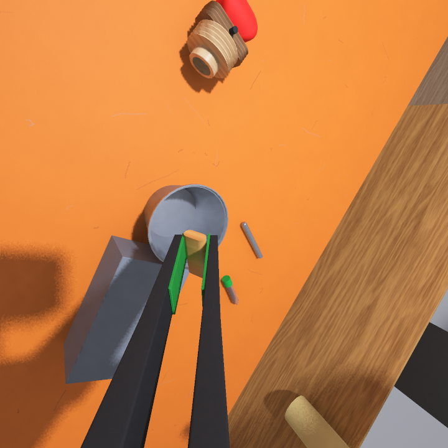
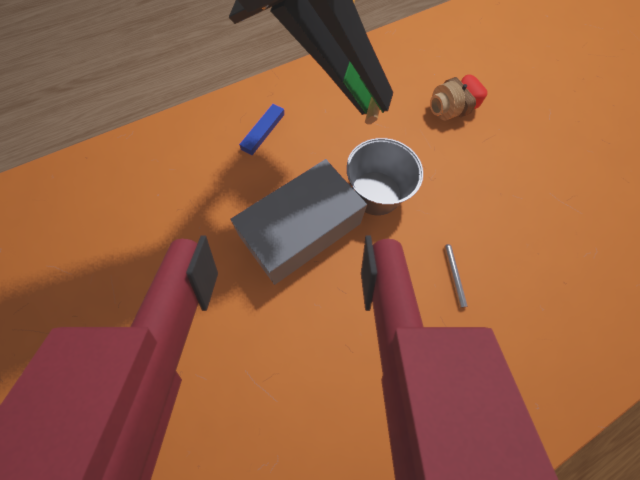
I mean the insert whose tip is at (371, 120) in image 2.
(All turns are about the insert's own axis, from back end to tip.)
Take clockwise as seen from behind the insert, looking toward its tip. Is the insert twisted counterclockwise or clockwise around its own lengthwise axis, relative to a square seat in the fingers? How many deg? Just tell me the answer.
clockwise, 28.9°
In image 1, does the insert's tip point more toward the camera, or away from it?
away
